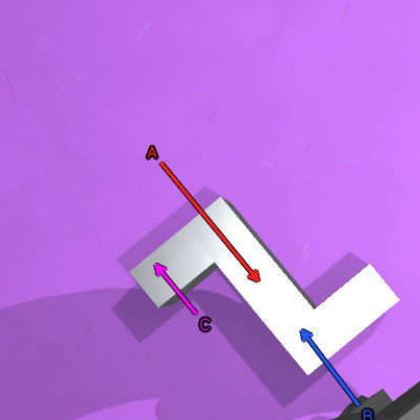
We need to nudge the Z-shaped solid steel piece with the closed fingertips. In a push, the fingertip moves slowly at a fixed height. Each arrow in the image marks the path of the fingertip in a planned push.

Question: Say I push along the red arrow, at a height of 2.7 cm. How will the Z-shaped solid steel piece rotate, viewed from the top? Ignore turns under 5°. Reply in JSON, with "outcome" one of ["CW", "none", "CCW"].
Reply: {"outcome": "none"}
